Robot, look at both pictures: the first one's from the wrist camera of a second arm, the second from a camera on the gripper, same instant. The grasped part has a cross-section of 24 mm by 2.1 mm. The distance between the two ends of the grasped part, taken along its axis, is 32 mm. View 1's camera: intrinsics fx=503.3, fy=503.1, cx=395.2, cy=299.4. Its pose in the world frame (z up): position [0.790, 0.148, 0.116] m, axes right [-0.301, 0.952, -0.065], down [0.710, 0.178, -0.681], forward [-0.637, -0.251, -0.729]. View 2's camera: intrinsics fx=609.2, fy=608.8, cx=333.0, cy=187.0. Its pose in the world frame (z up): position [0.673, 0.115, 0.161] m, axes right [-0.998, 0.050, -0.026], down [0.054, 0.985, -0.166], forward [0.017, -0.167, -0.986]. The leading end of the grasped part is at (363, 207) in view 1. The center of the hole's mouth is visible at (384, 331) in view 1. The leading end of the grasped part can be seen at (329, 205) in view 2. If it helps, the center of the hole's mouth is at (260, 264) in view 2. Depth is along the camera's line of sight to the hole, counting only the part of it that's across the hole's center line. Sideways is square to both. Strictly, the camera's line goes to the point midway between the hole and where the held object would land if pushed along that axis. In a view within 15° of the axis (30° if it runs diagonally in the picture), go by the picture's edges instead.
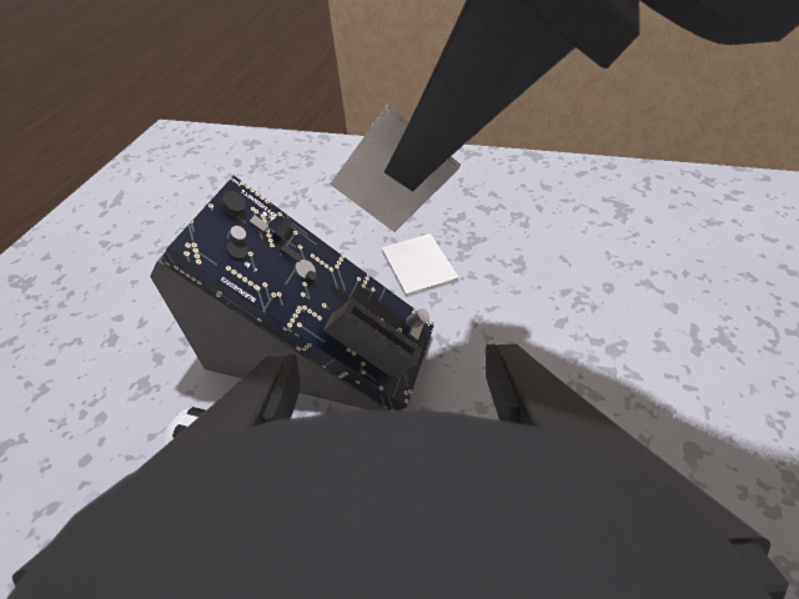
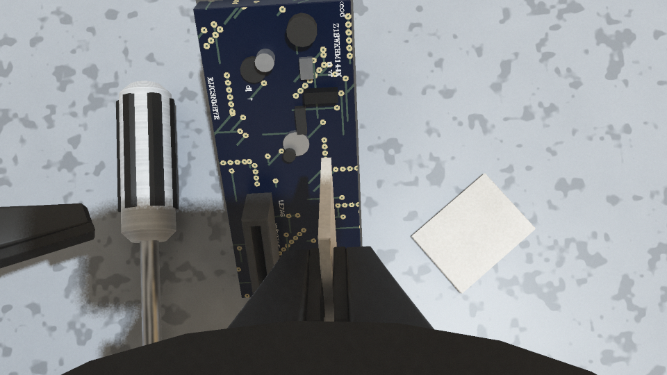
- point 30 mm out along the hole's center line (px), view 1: (444, 290)
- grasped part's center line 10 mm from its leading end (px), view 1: (380, 187)
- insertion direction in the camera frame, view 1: [-0.56, 0.41, 0.72]
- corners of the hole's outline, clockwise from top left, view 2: (250, 227), (260, 226), (270, 298), (261, 299)
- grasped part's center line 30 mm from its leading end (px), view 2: (328, 288)
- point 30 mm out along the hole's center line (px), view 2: (248, 343)
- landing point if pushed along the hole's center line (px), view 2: (329, 169)
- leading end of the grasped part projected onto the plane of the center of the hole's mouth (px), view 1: (336, 236)
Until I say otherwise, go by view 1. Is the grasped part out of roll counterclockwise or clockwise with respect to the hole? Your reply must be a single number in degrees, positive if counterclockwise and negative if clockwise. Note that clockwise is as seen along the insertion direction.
0.0
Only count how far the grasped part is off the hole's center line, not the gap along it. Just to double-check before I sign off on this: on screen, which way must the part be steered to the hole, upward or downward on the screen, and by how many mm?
Downward, 33 mm
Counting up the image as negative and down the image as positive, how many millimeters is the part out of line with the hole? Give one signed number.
-33 mm
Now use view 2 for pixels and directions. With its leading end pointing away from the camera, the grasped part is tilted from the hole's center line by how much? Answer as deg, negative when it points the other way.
1.6
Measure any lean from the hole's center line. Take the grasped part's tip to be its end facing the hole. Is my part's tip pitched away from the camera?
Yes.
